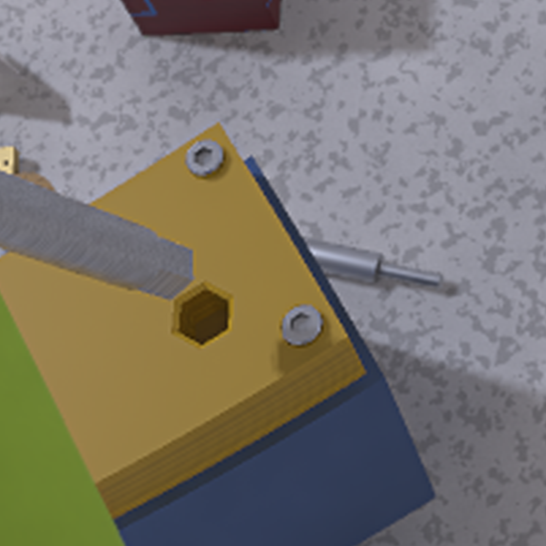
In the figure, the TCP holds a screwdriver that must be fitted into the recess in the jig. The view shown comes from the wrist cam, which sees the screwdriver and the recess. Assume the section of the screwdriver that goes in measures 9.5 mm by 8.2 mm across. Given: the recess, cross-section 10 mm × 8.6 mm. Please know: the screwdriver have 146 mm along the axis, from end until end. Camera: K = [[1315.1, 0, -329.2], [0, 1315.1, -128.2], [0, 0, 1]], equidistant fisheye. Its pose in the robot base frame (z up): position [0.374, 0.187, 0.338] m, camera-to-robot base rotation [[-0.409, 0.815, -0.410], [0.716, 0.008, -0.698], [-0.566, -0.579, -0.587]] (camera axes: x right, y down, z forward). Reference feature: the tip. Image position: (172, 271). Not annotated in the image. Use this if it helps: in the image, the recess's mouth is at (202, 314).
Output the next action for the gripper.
Swing the screwdriver's upper end 18 degrees right and 3 degrees up in the image, pivoting on its tip. Turn it 4 degrees clockwise, as seen from its upper end. Shift the screwdriver 0.7 mm left and 0.6 mm up in the image. Then push it straight in.

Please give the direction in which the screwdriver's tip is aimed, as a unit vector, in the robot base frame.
[-0.19, 0.24, -0.95]

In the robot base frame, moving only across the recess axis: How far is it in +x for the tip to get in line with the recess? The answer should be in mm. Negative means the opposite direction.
-0.2

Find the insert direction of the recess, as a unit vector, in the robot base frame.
[0.00, 0.00, -1.00]

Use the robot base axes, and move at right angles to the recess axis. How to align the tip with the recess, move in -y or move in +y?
-y

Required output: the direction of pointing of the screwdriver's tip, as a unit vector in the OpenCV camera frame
[0.79, 0.39, 0.47]

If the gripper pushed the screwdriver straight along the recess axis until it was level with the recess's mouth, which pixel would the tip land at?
(207, 316)
